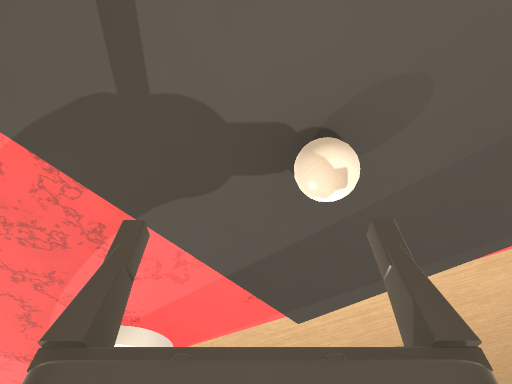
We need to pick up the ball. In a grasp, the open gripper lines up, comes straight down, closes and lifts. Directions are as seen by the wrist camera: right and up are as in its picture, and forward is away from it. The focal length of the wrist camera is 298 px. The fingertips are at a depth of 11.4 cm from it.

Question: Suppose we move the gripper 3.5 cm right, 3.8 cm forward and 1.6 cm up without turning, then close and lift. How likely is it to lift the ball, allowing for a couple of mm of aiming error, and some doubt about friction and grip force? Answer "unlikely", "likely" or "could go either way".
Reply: could go either way

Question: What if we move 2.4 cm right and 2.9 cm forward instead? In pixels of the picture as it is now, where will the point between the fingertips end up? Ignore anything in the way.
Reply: (307, 220)

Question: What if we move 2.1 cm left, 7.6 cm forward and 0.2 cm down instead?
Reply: (224, 216)

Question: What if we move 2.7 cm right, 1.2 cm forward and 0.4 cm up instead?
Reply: (320, 215)
